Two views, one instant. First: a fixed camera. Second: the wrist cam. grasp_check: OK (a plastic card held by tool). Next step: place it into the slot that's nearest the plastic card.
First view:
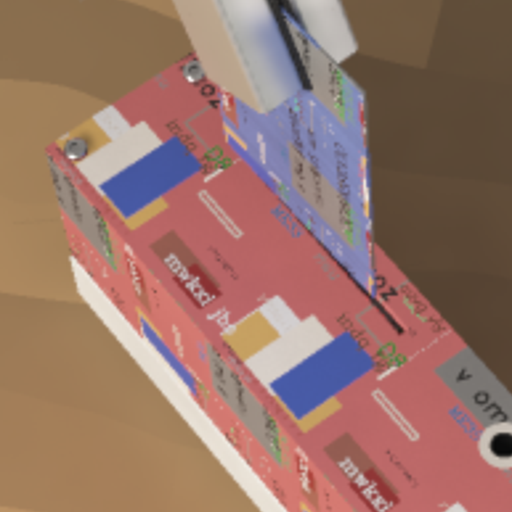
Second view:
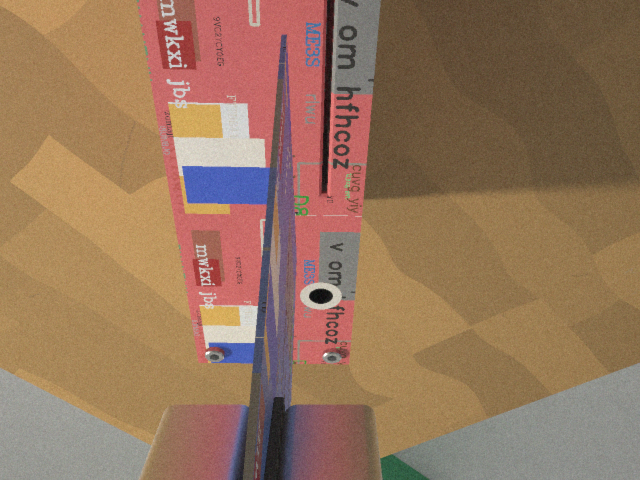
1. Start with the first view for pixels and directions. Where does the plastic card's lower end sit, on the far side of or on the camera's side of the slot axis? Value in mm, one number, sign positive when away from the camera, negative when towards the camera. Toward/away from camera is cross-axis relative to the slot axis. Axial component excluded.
-3
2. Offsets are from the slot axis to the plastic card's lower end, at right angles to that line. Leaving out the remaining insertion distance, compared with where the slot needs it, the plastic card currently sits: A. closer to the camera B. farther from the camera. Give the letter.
A
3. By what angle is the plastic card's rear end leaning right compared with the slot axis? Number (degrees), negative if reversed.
0
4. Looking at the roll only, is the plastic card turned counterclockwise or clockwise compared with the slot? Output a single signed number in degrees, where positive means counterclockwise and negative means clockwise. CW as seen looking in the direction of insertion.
2
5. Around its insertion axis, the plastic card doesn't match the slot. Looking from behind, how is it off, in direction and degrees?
Counter-clockwise by 2°
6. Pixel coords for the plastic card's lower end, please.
(300, 217)
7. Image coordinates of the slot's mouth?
(332, 251)
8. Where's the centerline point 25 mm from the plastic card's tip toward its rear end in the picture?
(294, 161)
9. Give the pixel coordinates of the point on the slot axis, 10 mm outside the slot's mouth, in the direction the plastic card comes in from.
(330, 230)
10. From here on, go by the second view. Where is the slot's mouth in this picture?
(327, 100)
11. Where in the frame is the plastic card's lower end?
(290, 162)
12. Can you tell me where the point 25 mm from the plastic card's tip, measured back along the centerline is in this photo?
(284, 259)
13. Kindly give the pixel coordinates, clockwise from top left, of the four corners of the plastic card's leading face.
(281, 41), (287, 41), (296, 255), (292, 255)
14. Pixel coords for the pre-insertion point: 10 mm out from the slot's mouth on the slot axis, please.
(328, 128)
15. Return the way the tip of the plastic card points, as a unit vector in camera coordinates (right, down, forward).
[0.00, -0.71, 0.70]
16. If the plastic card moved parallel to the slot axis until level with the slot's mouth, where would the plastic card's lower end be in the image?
(293, 94)
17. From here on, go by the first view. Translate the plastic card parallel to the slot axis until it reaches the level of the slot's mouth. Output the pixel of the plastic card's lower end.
(304, 264)
